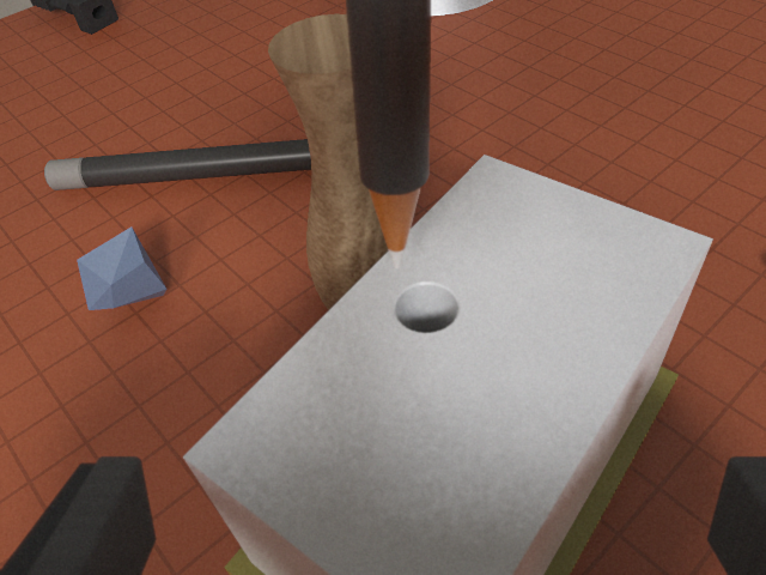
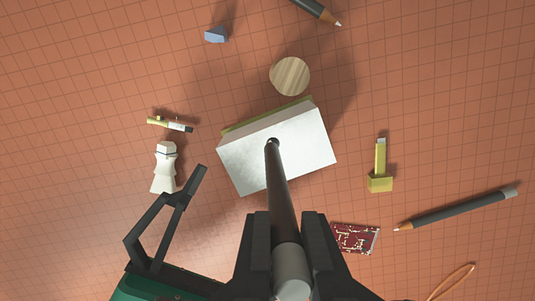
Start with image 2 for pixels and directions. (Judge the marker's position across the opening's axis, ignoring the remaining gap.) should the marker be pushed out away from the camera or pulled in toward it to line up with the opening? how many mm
pushed out away from the camera, 6 mm
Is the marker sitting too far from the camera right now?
No
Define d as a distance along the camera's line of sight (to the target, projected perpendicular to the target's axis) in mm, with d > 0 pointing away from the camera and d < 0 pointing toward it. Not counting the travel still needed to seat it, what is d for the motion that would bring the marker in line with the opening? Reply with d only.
6
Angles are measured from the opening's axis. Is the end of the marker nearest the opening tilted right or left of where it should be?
left
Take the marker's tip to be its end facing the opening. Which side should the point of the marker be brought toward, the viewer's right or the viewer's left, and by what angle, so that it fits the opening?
The viewer's right, 3°
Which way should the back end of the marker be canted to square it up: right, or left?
It should be canted left.
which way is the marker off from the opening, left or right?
left
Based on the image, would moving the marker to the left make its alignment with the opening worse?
Yes
